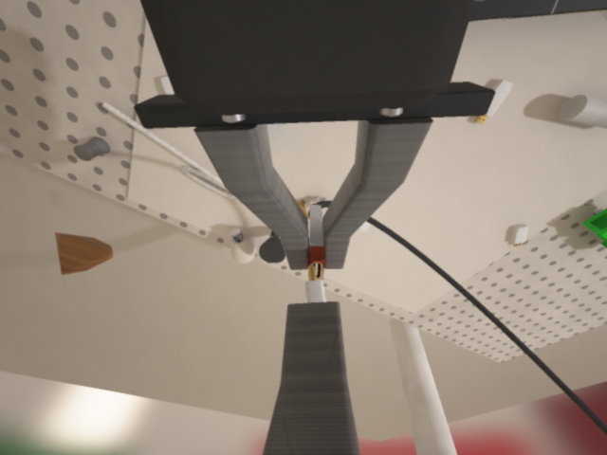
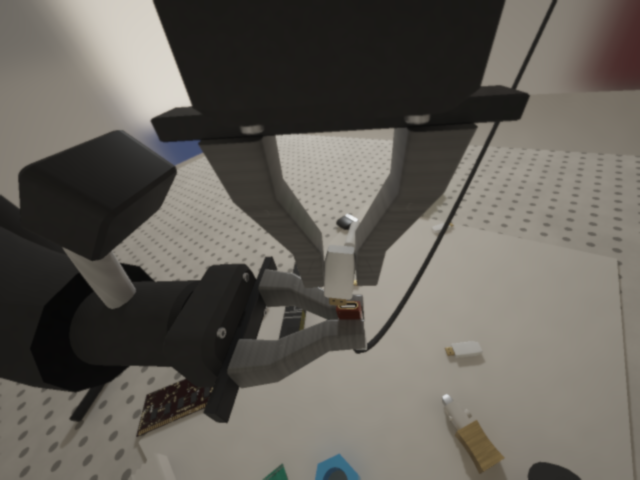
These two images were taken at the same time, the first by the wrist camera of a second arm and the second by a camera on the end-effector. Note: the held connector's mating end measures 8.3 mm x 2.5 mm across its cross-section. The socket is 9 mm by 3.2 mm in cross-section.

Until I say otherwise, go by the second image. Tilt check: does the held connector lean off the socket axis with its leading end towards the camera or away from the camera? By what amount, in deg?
2° towards

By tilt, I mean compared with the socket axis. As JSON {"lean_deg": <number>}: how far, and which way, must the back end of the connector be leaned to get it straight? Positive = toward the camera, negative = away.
{"lean_deg": 2}

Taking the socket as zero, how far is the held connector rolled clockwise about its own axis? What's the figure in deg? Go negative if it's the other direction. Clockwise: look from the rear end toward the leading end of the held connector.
-2

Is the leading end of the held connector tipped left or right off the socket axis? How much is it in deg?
12° left

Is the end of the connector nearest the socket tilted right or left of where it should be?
left

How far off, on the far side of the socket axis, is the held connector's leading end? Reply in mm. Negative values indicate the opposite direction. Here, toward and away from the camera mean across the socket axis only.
-0.7

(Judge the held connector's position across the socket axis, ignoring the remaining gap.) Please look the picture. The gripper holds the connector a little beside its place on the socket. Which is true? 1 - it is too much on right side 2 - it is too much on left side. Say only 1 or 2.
2

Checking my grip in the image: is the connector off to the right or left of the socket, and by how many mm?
Left, 4.7 mm
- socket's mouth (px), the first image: [316, 270]
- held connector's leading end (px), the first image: [311, 271]
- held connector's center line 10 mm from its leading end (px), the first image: [314, 296]
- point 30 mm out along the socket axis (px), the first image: [318, 349]
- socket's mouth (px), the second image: [347, 305]
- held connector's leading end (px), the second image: [337, 303]
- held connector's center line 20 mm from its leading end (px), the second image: [339, 272]
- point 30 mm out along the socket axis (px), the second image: [338, 262]
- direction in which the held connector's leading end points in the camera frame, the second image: [-0.02, 0.82, 0.58]
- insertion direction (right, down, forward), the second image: [0.19, 0.76, 0.62]
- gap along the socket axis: 4.0 mm
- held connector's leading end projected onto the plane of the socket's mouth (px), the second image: [338, 308]
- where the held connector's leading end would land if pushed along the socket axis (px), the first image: [311, 263]
